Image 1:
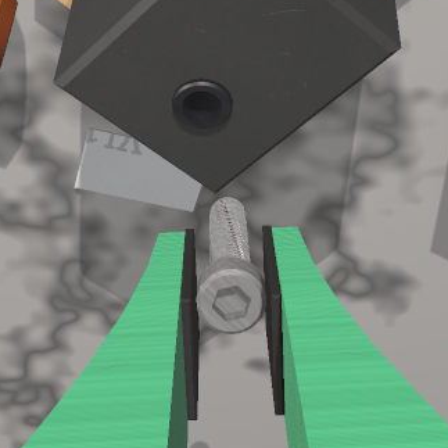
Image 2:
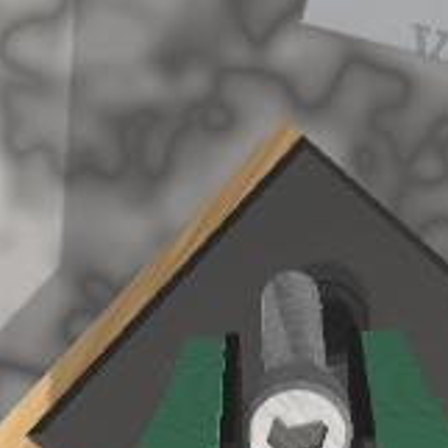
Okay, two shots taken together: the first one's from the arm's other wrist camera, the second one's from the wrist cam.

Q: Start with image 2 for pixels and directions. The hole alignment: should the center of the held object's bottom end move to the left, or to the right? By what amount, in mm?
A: Right, 5.5 mm
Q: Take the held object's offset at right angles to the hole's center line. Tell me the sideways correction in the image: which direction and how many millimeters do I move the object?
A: Right, 5.5 mm
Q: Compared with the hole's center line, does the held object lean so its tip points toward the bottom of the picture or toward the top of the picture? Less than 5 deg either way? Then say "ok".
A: Up
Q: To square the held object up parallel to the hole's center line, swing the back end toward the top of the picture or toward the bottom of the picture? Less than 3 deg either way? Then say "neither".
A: Up
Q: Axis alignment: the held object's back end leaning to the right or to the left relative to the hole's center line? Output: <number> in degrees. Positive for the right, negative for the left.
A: -2
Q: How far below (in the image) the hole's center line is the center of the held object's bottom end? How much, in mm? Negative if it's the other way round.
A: 0.3
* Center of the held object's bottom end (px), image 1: (227, 213)
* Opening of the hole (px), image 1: (202, 107)
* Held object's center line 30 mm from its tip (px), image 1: (230, 282)
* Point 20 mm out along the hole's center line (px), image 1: (196, 182)
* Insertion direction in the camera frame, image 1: [-0.01, -0.66, 0.75]
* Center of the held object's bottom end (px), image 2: (291, 297)
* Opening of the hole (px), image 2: (324, 325)
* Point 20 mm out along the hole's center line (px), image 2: (338, 304)
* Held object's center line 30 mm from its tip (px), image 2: (295, 402)
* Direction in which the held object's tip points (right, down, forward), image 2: [-0.07, -0.27, 0.96]
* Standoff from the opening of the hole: 27.5 mm
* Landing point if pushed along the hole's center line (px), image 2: (278, 327)
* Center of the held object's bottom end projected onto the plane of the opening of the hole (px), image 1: (232, 107)
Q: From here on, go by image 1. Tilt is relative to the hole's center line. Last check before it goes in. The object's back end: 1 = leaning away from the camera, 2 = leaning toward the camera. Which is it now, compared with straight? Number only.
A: 2
